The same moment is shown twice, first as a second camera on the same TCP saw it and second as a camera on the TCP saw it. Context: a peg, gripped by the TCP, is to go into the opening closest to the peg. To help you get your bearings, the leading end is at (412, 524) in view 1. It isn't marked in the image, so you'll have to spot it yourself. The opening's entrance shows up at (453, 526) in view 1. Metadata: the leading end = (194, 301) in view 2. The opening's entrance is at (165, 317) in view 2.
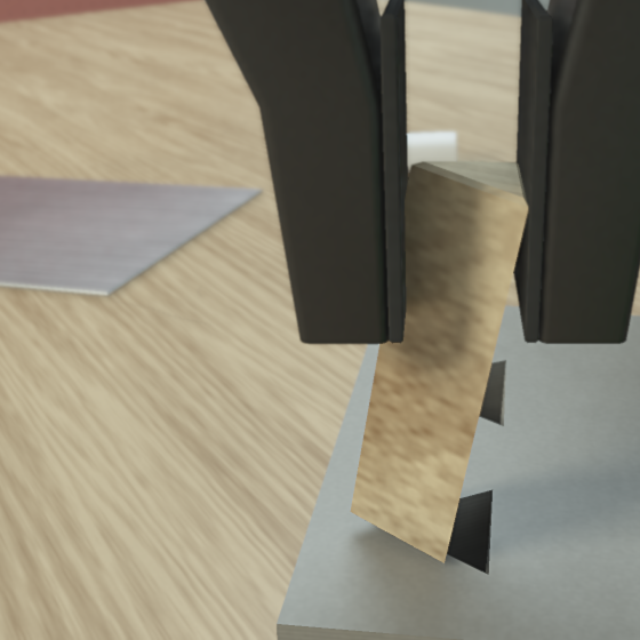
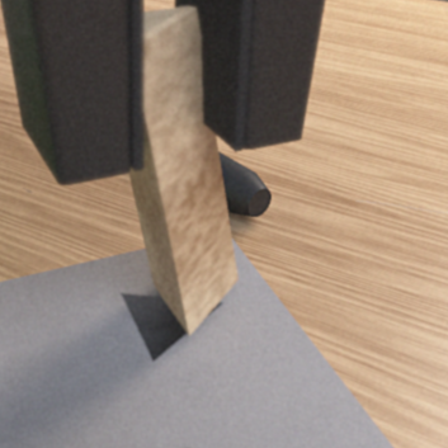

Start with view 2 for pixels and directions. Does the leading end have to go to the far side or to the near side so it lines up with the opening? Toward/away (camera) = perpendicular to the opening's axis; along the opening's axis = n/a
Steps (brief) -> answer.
View 2: leading end at (194, 301), opening at (165, 317)
View 1: leading end at (412, 524), opening at (453, 526)
Let g be the gap along the axis, d the offset away from view 2's camera, and s the offset to the right in view 2
s ≈ 4.0 mm
In view 2 it looks 2.0 mm out along the axis: 0.77 g + 0.64 d - 0.02 s = 2.0
In view 1 it looks 0.0 mm out along the axis: 0.78 g - 0.59 d + 0.22 s = 0.0
Solving: g = 0.7 mm, d = 2.4 mm
So: Near side
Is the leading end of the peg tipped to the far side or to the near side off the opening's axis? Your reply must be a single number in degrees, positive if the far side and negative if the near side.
+2
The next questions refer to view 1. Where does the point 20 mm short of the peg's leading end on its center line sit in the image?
(444, 375)
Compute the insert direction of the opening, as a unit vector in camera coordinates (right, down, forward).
[-0.06, 0.90, 0.42]
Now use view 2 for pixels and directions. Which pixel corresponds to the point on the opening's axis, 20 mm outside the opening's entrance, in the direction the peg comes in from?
(160, 193)
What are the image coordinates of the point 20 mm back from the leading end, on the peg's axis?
(171, 183)
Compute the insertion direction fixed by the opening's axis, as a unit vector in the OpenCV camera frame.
[0.04, 0.90, 0.43]
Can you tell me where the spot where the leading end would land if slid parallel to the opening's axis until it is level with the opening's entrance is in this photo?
(194, 305)
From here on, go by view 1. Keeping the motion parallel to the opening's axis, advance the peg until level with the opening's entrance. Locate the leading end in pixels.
(412, 528)
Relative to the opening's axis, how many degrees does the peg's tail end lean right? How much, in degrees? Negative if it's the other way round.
+8
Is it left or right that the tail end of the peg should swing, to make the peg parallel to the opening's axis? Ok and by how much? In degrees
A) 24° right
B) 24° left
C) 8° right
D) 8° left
D
